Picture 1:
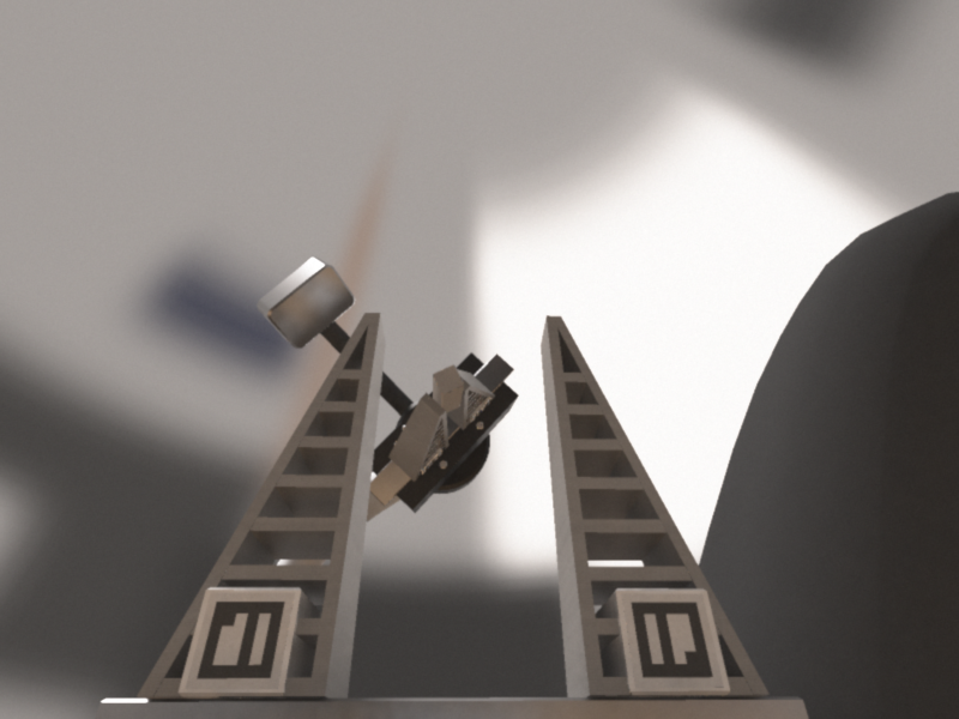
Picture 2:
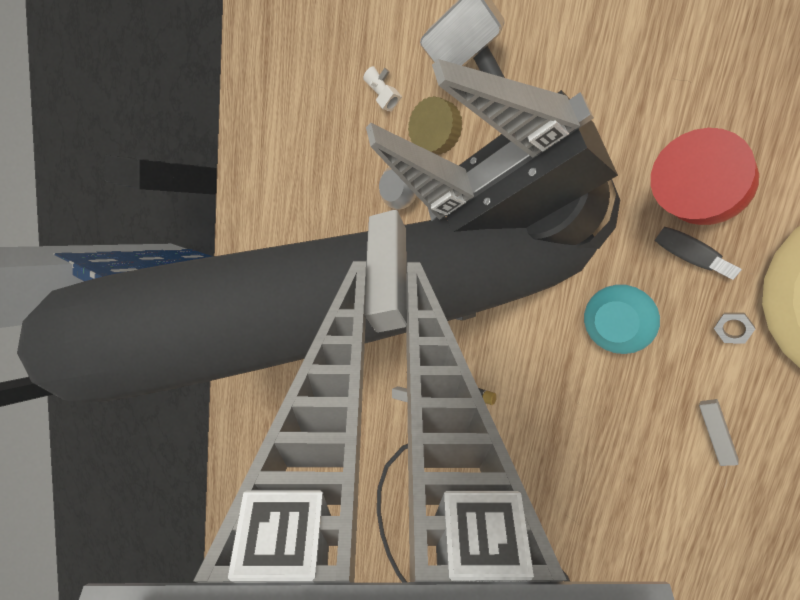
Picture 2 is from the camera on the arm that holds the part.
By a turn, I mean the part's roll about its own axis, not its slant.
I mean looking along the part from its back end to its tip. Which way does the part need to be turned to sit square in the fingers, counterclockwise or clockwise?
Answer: Clockwise
